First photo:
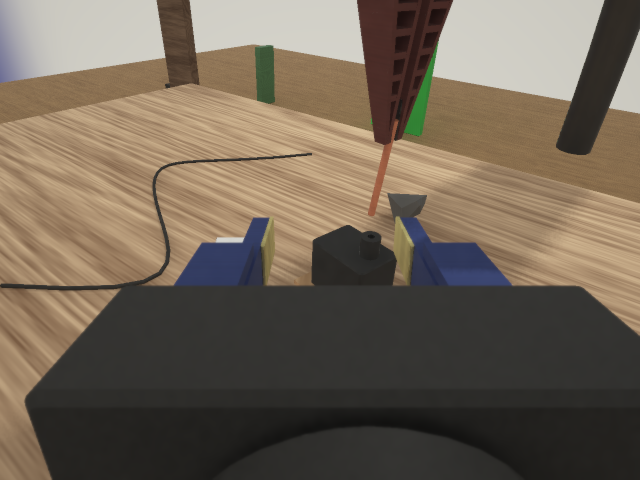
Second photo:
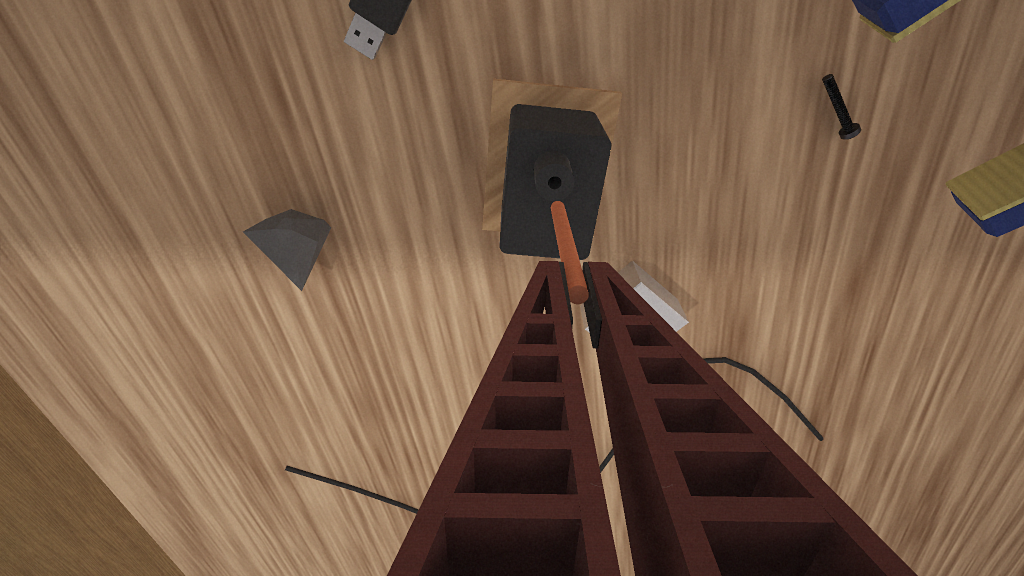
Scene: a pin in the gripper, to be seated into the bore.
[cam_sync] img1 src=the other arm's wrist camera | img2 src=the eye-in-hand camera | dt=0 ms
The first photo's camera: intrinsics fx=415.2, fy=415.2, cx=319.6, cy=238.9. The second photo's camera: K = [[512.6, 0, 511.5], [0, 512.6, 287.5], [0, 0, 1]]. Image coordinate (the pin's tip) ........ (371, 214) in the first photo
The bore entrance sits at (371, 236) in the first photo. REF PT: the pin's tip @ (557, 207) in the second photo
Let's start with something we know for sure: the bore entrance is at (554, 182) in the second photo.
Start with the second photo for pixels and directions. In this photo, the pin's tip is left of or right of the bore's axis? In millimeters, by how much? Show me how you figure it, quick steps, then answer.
Tip at (557, 207), bore at (554, 182)
Gap along the axis ≈ 15.5 mm
Pushed straight in, it lands at (554, 189)
Its miss has a component of 1.6 px left
Scale that way ≈ 3.0 px/mm
Offset = 1.6 / 3.0 = 0.5 mm
Final answer: left, 0.5 mm
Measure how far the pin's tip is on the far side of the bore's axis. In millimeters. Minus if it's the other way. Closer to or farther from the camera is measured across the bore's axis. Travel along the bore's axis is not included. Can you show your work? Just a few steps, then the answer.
The second photo: tip at (557, 207), bore at (554, 182)
The first photo: tip at (371, 214), bore at (371, 236)
Let g be the gap along the axis, d the offset away from the second photo's camera, and s the offset to the right in the second photo
s ≈ -0.5 mm
In the second photo it looks 7.6 mm out along the axis: 0.36 g + 0.93 d = 7.6
In the first photo it looks 13.7 mm out along the axis: 0.84 g + 0.2 d - 0.5 s = 13.7
Solving: g = 15.5 mm, d = 2.2 mm
Final answer: 2.2
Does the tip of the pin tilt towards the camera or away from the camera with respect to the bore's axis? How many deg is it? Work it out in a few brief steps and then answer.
If it were straight, the pin would be seen about 24° from end-on
It's seen about 17° from end-on
Its tail end leans 24 - 17 = 7° towards the camera, so its tip points away from the camera
Final answer: away, 7°
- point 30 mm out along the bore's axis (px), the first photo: (376, 194)
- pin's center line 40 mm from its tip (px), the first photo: (385, 156)
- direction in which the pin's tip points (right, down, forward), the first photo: [-0.13, 0.78, 0.61]
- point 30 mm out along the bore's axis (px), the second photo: (561, 221)
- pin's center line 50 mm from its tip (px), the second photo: (572, 272)
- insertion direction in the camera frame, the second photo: [0.00, -0.54, 0.84]
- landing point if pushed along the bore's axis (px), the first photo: (368, 235)
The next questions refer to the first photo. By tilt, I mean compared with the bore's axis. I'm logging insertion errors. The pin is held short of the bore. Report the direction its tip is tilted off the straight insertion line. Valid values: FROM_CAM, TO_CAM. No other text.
FROM_CAM
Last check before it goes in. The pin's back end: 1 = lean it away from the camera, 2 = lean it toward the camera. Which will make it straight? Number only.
1
